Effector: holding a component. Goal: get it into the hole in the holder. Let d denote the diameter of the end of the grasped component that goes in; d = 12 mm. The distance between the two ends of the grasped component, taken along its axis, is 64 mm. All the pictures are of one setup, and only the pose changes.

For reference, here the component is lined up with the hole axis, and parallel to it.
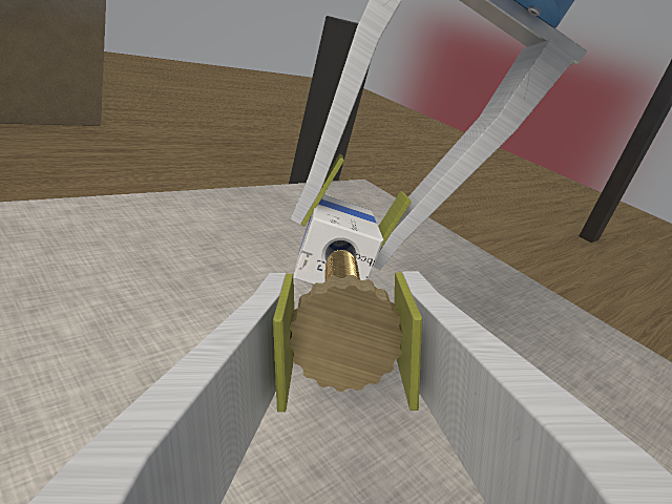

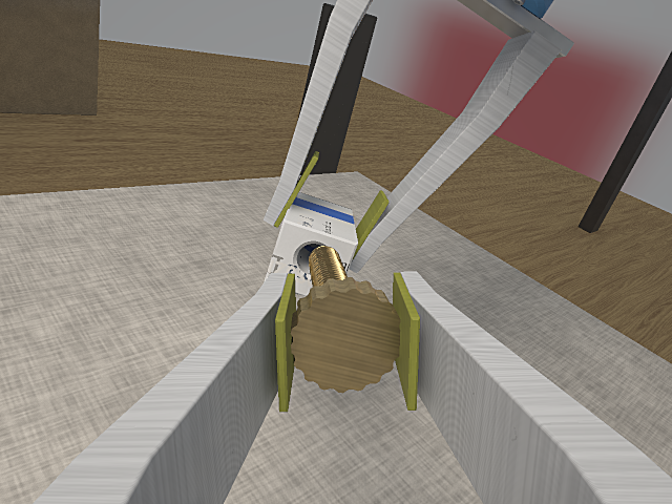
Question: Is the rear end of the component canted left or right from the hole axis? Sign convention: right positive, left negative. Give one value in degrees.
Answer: 6

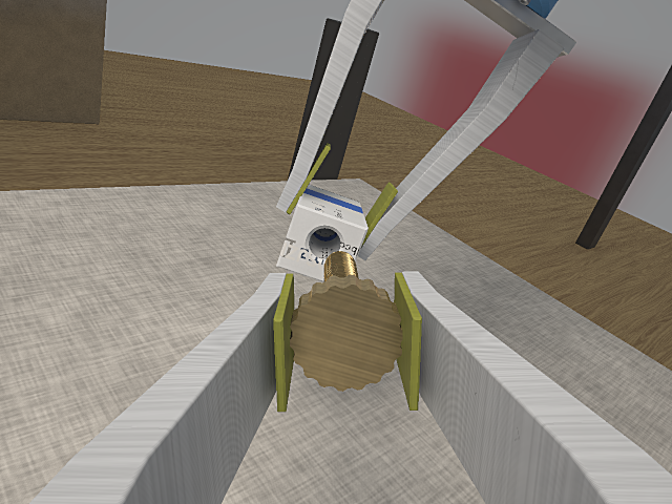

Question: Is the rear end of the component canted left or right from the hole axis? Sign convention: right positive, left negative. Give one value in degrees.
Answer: 1

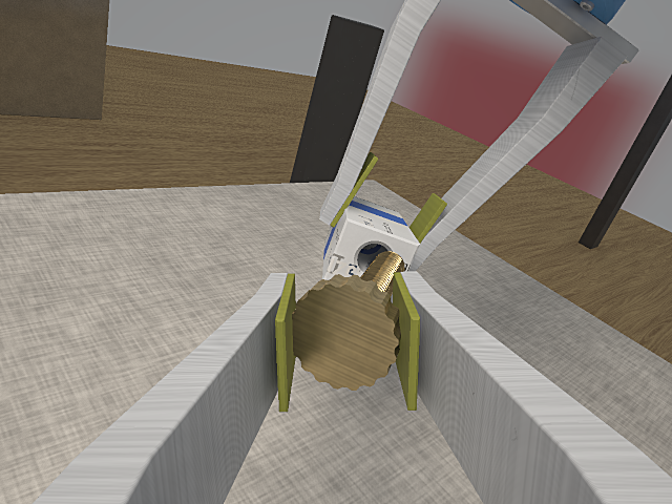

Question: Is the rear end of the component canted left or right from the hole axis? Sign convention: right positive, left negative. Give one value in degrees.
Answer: -16
